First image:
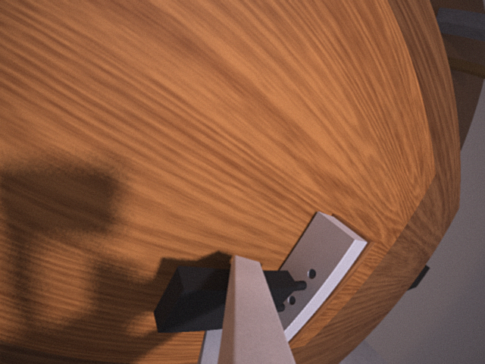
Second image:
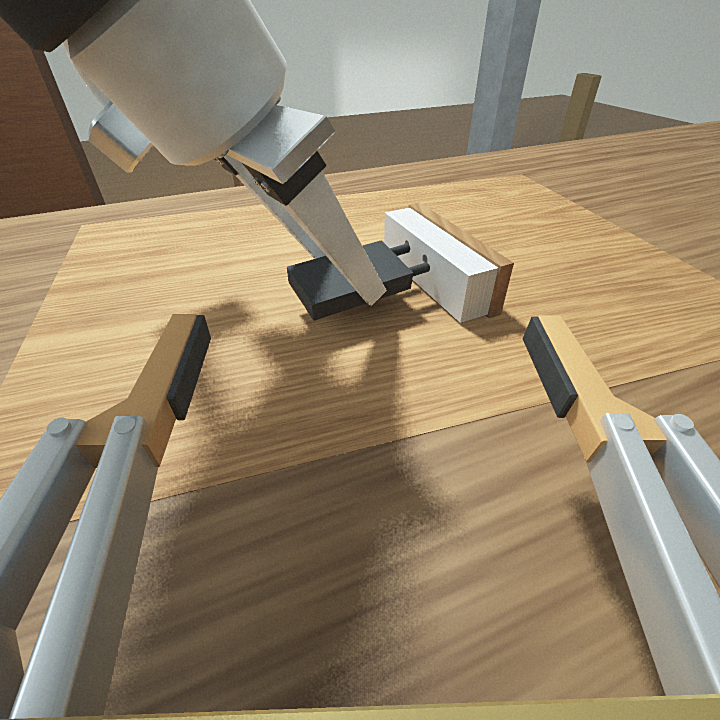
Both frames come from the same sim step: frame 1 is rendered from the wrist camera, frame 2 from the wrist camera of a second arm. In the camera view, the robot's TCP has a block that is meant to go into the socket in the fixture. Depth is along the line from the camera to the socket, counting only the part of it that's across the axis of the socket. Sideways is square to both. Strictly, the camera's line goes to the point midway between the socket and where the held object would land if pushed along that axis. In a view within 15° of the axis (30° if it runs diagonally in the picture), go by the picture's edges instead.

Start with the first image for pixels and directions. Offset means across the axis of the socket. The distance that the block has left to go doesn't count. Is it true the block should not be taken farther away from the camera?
Yes
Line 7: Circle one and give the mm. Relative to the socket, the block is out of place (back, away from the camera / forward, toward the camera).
Back, away from the camera, 4.8 mm
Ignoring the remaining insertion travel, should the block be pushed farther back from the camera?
No.
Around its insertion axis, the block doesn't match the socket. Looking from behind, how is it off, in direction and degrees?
Clockwise by 8°
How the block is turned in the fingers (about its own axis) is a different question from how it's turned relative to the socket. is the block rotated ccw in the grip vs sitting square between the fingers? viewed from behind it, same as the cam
no
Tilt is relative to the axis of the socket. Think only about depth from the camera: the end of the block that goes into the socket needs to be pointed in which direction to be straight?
Away from the camera
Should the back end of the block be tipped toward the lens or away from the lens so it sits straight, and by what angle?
Toward the lens, 3°
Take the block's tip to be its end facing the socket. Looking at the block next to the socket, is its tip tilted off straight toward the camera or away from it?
Its tip is tilted off toward the camera.
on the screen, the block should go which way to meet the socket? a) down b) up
b
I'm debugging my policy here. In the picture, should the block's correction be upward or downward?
Upward
